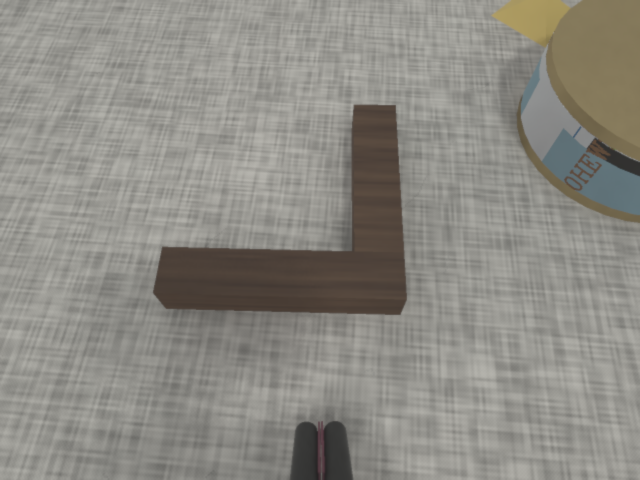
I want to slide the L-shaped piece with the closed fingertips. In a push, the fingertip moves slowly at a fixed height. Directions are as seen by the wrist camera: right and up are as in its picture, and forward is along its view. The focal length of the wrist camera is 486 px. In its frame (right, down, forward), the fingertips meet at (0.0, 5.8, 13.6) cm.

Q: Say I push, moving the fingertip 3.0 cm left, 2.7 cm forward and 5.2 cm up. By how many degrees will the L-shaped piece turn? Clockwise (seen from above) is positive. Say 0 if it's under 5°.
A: 23
